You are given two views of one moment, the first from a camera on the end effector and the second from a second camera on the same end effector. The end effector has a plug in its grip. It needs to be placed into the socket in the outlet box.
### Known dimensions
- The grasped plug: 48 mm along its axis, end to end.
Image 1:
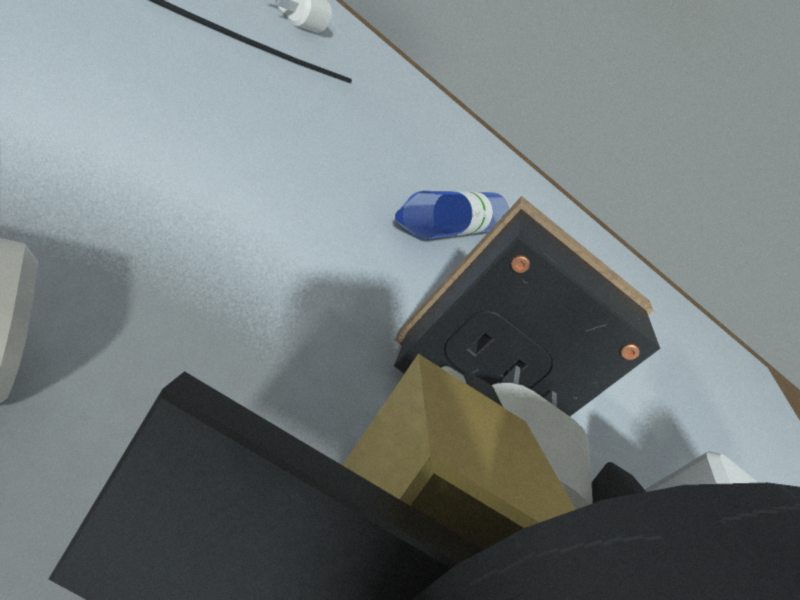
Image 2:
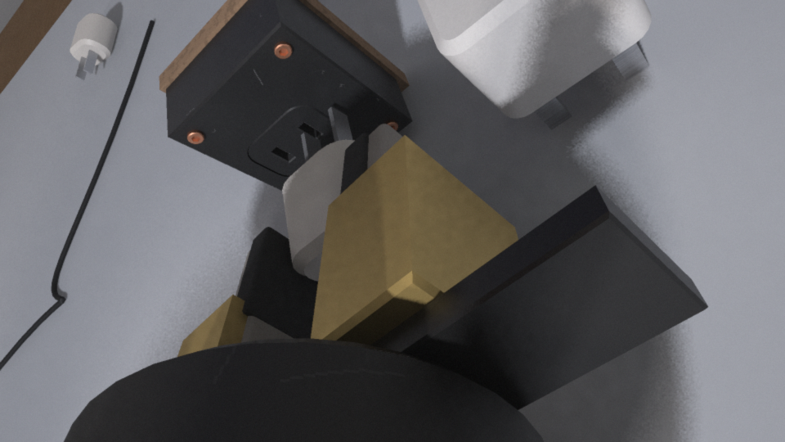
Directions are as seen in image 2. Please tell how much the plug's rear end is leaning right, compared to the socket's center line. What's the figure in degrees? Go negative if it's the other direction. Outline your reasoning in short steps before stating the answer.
Tip at [323, 124]
20 mm back along its center line: [333, 175]
If it were straight, that would be at [336, 173]
The difference has a component of 2.9 px left
At about 3.53 px/mm, that's 2.9 / 3.53 = 0.8 mm
Its rear end leans asin(0.8 / 20) = 2° that way, so its tip points right
So: -2

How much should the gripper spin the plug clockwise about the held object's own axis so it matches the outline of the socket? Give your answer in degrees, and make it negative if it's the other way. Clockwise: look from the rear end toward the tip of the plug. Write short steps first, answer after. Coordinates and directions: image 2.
Across its tip, its midline runs from [308, 138] to [338, 110]
Matched to the socket, that would run from [307, 137] to [340, 111]
So it's rolled about 4° counterclockwise
So: 4

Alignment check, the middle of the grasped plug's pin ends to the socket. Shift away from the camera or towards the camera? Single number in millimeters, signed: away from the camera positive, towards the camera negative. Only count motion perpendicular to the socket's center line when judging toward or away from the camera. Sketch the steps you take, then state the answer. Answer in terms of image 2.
Image 2: tip at [323, 124], socket at [296, 143]
Image 1: tip at [529, 385], socket at [497, 357]
Let g be the gap along the axis, d the offset away from image 2's camera, and s the offset to the right in image 2
s ≈ 9.5 mm
In image 2 it looks -3.9 mm out along the axis: 0.71 g + 0.7 d - 0.03 s = -3.9
In image 1 it looks 10.0 mm across the axis (right is positive): -0.95 d + 0.31 s = 10.0
Solving: g = 2.2 mm, d = -7.4 mm
So: 7.4

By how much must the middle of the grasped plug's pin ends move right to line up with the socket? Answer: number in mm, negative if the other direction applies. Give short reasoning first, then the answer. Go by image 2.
Tip at [323, 124], socket at [296, 143]
Gap along the axis ≈ 2.1 mm
Pushed straight in, it lands at [322, 119]
Its miss has a component of 30.8 px right
Scale that way ≈ 3.24 px/mm
Offset = 30.8 / 3.24 = 9.5 mm
So: -9.5
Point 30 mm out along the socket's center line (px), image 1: [489, 425]
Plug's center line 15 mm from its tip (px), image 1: [526, 417]
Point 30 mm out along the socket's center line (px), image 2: [312, 217]
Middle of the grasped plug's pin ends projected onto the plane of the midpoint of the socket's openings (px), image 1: [529, 381]
